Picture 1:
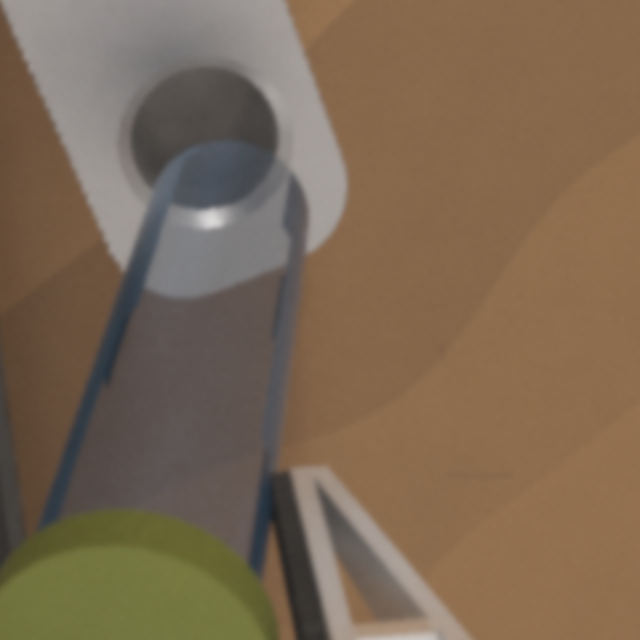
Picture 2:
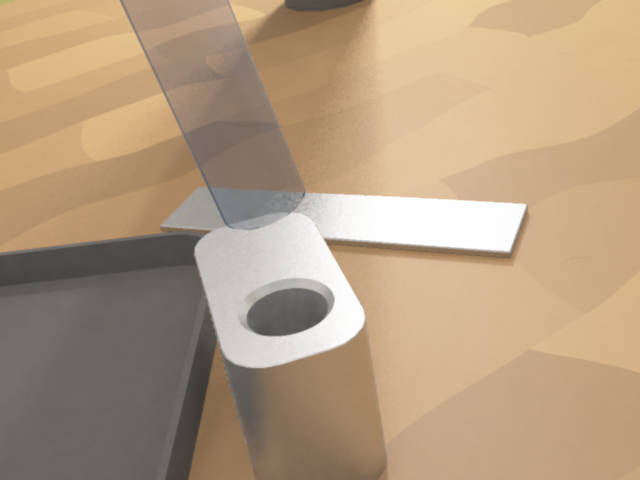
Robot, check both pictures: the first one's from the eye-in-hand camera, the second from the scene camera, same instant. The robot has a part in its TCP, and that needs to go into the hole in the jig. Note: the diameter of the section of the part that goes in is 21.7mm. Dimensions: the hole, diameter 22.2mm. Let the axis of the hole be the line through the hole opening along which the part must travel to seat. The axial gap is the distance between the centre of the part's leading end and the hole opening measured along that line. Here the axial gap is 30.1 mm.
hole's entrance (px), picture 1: [206, 144]
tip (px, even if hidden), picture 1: [229, 215]
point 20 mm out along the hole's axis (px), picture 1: [220, 189]
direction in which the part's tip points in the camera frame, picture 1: [0.08, -0.47, 0.88]
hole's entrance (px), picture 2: [286, 305]
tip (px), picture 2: [265, 207]
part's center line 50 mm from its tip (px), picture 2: [182, 17]
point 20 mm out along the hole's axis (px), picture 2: [272, 241]
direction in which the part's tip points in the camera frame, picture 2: [0.33, 0.81, 0.48]
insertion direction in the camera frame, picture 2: [0.15, 0.85, 0.51]
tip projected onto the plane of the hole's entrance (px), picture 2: [286, 306]
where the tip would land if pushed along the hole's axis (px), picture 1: [207, 145]
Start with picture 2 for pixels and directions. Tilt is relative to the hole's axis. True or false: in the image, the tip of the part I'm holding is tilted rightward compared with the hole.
True
